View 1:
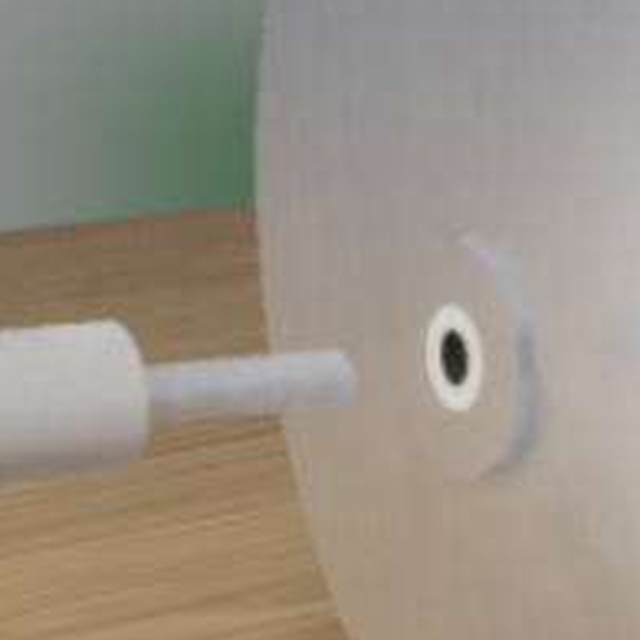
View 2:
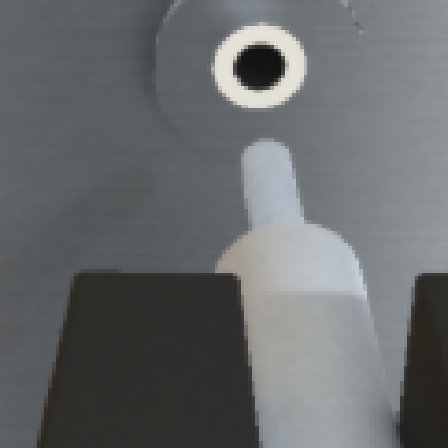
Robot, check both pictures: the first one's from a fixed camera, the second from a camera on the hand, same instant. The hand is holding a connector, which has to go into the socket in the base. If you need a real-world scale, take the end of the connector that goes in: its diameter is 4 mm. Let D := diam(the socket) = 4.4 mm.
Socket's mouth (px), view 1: (454, 358)
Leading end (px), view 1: (345, 377)
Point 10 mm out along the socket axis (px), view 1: (333, 368)
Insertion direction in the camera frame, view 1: [0.94, -0.05, 0.35]
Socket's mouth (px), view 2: (259, 66)
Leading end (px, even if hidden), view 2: (265, 158)
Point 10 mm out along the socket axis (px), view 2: (270, 124)
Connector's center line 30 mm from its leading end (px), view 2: (304, 386)
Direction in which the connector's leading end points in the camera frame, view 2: [-0.03, -0.36, 0.93]
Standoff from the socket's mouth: 10.6 mm
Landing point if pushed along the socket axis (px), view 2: (254, 95)
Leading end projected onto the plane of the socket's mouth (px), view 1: (473, 365)
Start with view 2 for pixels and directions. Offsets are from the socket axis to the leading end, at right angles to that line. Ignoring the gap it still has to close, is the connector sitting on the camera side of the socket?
No
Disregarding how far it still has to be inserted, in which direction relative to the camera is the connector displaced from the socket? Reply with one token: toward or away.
away
